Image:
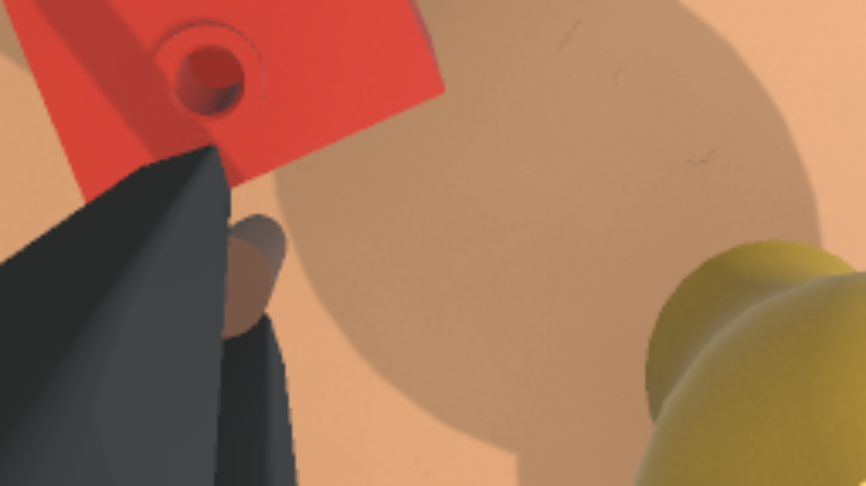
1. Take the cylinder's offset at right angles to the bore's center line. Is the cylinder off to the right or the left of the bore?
It's off to the right.
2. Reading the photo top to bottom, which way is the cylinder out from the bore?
Toward the bottom
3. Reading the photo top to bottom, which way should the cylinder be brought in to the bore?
Toward the top
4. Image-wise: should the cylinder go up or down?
Up
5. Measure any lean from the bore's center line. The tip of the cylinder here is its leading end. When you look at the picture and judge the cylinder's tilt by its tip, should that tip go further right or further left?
The tip should go further right.
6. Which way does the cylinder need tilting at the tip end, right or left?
Right
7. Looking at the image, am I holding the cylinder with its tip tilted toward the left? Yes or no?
Yes
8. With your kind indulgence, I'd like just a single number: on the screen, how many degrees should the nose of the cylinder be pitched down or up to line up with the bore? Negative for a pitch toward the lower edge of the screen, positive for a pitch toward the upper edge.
+13°
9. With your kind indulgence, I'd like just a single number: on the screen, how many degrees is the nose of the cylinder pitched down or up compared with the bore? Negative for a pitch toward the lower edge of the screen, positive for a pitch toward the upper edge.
-13°
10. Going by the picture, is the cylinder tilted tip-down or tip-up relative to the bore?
tip-down
